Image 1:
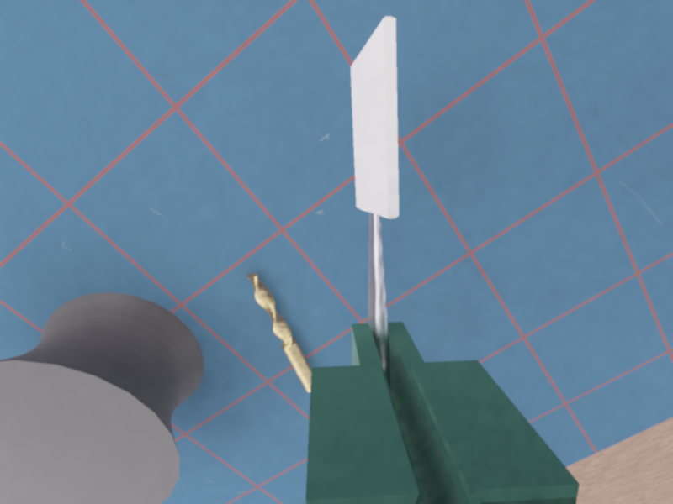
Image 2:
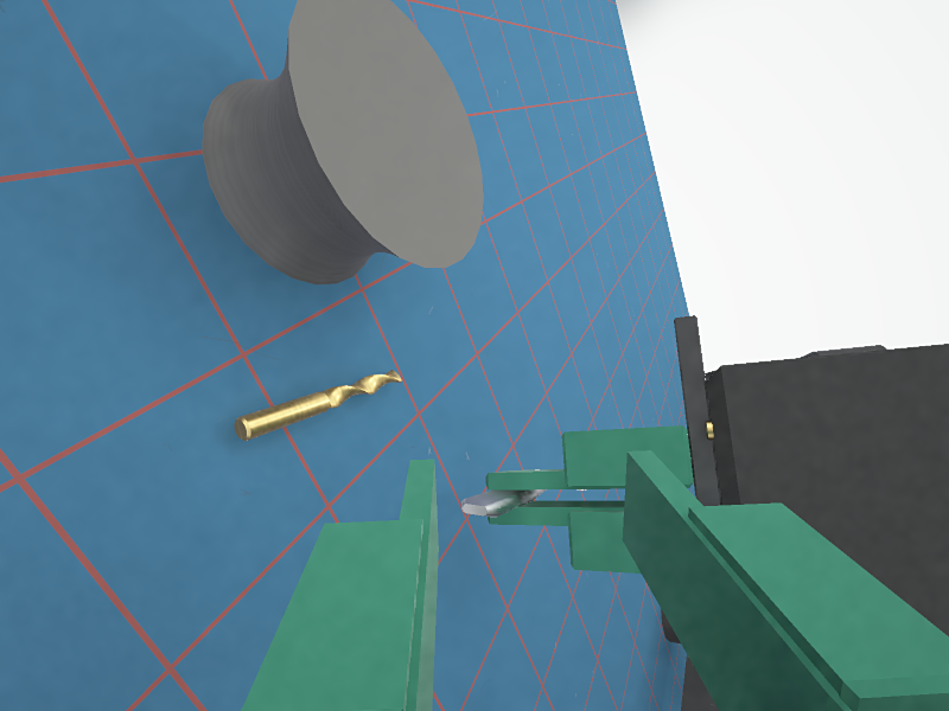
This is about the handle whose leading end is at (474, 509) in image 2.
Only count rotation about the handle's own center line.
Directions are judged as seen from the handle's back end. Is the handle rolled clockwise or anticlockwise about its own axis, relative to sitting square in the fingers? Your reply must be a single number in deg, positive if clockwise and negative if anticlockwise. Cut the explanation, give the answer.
-7
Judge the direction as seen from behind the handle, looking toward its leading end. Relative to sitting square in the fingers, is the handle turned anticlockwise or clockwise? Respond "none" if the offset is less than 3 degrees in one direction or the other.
anticlockwise
